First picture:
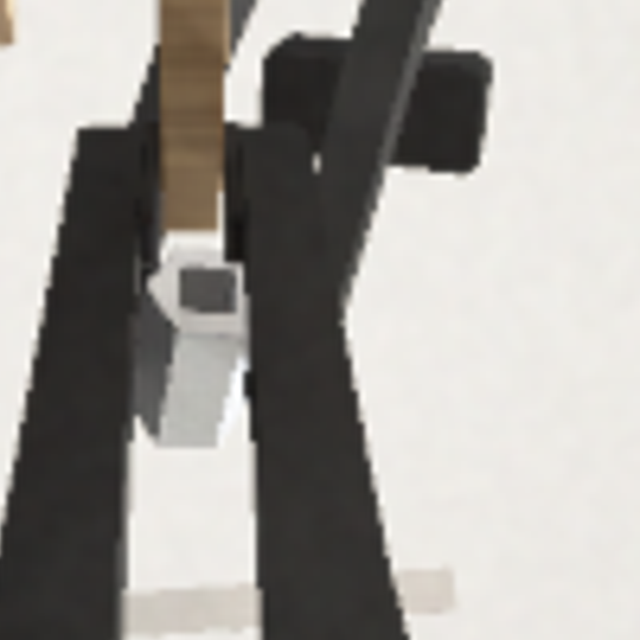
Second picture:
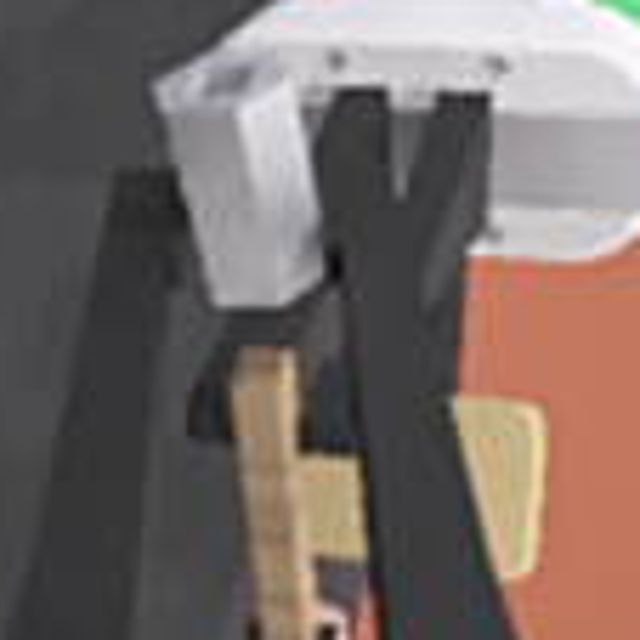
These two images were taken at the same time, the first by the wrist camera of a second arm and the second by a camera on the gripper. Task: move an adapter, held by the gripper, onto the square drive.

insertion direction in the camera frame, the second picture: [0.08, 0.83, 0.55]
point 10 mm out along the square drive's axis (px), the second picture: [252, 297]
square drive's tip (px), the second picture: [260, 363]
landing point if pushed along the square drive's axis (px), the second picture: [275, 367]
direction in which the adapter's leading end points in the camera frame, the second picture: [0.19, 0.85, 0.49]
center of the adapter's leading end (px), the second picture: [265, 272]
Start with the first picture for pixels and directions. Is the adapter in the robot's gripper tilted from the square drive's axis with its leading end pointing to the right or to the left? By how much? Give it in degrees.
7° right
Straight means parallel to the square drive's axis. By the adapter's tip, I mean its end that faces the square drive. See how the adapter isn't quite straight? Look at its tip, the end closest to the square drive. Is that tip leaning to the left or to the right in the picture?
Right
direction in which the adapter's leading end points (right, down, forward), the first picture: [0.12, -0.67, -0.74]
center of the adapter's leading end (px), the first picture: [208, 289]
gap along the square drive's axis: 14.0 mm
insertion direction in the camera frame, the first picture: [0.00, -0.65, -0.76]
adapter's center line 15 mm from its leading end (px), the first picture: [193, 363]
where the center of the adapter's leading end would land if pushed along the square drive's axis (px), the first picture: [209, 212]
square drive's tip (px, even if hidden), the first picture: [191, 215]
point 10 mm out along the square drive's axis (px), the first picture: [191, 271]
